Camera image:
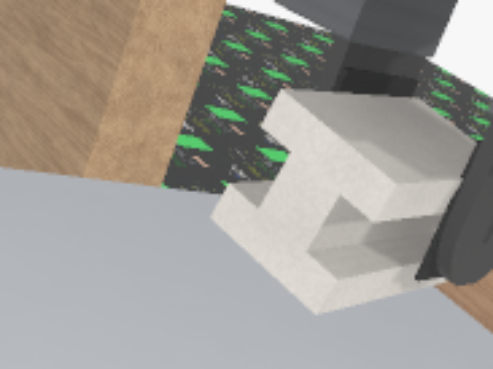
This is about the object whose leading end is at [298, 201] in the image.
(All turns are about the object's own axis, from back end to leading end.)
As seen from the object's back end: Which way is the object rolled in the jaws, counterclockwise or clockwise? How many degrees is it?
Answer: Counterclockwise, 9°
